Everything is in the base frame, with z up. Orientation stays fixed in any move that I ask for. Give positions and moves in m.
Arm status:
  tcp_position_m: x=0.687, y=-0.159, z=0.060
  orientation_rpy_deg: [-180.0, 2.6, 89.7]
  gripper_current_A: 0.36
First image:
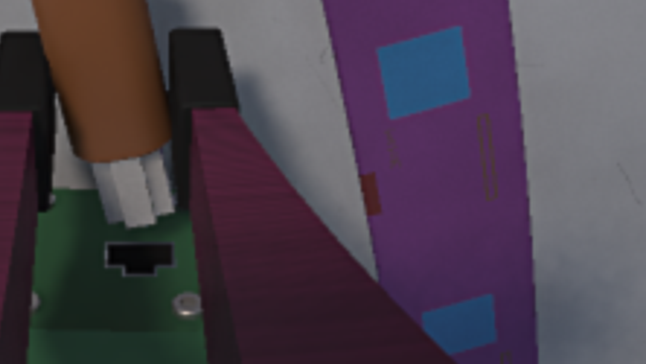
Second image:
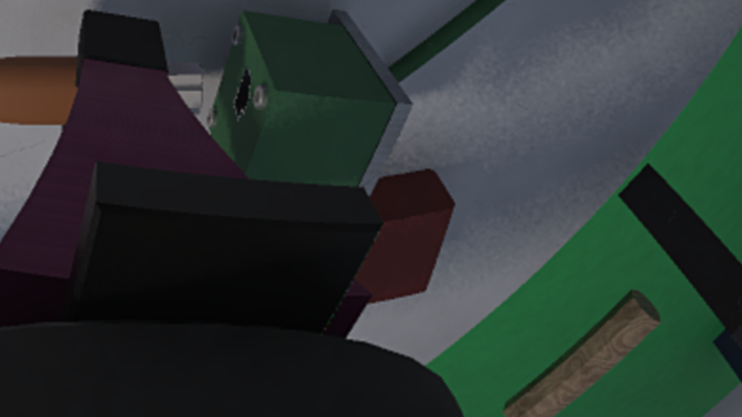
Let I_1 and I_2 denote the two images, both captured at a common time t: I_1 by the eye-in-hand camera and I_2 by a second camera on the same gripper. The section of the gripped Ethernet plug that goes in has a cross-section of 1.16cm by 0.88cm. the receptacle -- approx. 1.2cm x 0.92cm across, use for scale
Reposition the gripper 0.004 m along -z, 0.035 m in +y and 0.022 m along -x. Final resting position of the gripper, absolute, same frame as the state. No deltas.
x=0.665, y=-0.124, z=0.056

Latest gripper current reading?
0.36 A
